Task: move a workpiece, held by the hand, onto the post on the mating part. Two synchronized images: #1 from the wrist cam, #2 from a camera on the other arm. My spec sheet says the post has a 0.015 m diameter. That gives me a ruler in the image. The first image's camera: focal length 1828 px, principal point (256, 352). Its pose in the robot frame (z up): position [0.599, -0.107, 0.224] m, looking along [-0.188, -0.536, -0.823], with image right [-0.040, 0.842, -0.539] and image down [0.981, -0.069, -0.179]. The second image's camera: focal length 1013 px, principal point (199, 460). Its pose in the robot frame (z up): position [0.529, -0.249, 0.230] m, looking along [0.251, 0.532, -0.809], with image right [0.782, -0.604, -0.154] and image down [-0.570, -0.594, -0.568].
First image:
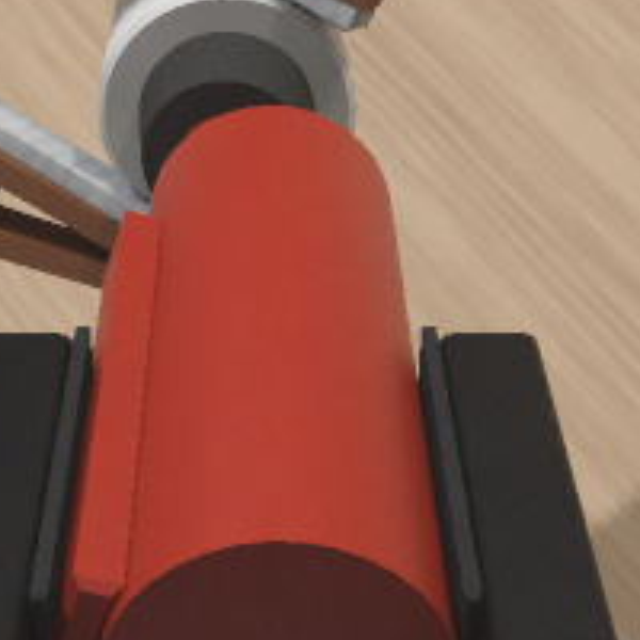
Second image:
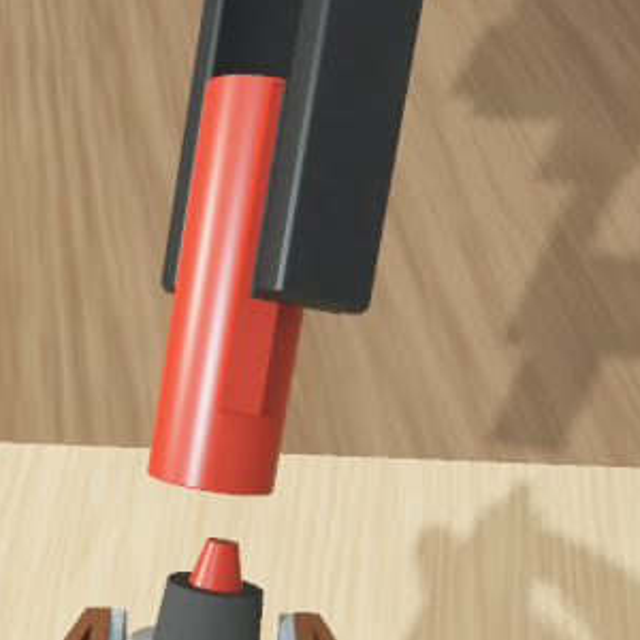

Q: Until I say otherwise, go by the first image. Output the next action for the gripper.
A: Shift the workpiece 4 mm to the left and 1 mm further from the camera. Then push it straight on.
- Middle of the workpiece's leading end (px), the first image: (270, 216)
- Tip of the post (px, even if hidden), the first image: (224, 191)
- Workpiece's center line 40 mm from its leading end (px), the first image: (276, 536)
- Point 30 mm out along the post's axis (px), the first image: (217, 393)
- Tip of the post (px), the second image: (222, 541)
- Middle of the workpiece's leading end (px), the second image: (210, 483)
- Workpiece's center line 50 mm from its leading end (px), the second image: (269, 116)
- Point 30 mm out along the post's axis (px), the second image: (258, 323)
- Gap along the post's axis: 7 mm
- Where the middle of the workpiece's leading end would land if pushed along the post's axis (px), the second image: (201, 535)
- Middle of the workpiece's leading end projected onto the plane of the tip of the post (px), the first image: (270, 174)
